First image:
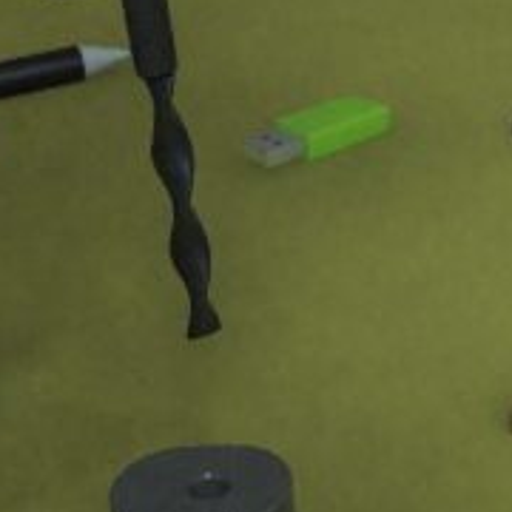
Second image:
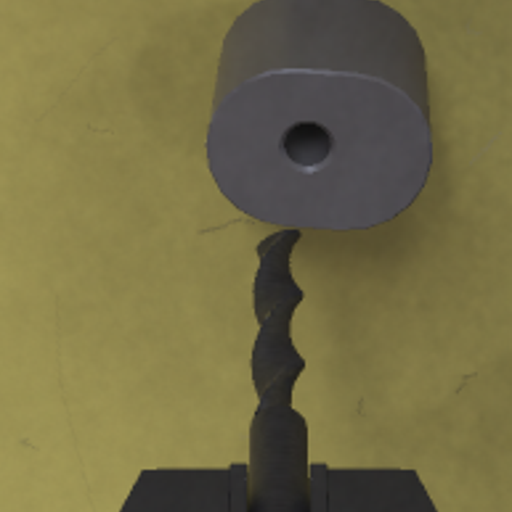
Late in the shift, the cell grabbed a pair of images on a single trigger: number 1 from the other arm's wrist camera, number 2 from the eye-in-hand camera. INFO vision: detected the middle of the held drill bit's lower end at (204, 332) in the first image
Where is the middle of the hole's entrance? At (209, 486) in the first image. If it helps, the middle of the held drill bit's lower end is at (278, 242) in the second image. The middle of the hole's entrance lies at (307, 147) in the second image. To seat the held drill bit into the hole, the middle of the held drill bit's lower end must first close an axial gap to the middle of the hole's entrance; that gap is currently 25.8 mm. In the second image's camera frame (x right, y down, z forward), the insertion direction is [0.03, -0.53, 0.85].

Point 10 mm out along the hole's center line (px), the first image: (200, 429)
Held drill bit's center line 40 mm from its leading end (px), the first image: (151, 40)
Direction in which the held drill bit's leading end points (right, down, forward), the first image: [0.17, 0.83, 0.53]
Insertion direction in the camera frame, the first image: [0.14, 0.82, 0.56]
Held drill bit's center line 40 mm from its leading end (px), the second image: (278, 451)
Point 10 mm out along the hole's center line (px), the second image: (305, 182)
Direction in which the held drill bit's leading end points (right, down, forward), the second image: [0.00, -0.55, 0.83]
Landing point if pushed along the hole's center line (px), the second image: (286, 143)
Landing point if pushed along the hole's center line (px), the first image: (226, 486)
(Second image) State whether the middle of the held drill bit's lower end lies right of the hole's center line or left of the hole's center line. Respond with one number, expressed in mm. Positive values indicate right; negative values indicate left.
-2.6
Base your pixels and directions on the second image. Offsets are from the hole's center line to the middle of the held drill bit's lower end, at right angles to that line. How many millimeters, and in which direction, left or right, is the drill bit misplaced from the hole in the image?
2.6 mm, left
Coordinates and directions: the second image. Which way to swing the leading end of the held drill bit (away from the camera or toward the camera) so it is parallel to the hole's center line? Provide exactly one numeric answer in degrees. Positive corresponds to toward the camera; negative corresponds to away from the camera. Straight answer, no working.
-1
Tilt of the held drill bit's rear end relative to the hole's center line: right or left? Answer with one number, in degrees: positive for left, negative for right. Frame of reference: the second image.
-2
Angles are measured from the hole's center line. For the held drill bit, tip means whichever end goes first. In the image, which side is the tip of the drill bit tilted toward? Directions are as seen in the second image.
Left
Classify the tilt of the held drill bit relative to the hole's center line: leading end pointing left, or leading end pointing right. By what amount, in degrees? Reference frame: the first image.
Right, 2°
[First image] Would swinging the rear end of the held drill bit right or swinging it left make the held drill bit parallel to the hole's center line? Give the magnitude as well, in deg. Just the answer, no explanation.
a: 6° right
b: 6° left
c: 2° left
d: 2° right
d
